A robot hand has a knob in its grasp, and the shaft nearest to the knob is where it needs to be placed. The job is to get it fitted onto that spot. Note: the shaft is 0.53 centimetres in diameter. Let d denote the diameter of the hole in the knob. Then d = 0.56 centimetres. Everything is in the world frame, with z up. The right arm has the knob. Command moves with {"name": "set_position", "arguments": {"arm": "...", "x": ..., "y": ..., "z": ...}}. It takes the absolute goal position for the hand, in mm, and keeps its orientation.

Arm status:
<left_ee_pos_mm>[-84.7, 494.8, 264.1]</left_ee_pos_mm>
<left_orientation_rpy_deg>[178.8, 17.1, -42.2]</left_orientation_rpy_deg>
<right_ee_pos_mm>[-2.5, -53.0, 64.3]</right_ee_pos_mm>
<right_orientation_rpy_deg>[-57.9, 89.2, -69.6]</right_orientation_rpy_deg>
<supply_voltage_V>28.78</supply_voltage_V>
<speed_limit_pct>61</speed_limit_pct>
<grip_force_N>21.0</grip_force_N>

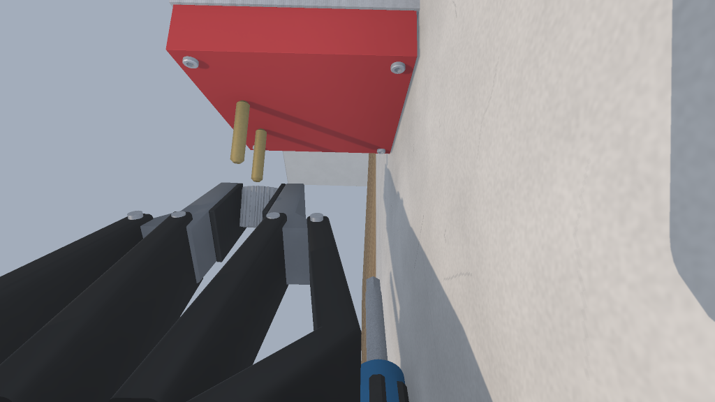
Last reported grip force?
21.0 N
